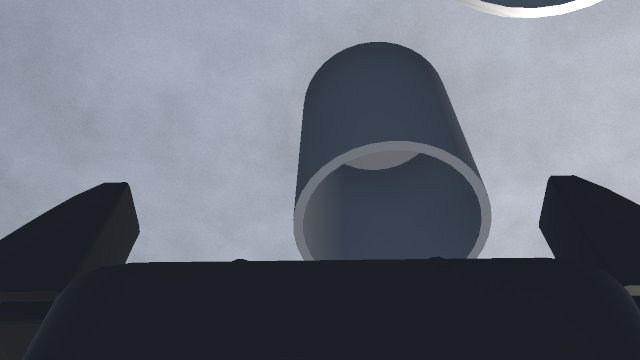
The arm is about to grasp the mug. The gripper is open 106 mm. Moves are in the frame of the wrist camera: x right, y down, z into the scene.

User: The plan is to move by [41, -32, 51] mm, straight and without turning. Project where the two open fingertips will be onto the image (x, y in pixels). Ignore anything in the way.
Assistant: [299, 108] and [608, 102]

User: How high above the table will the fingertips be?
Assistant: 79 mm

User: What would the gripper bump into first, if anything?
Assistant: Nothing
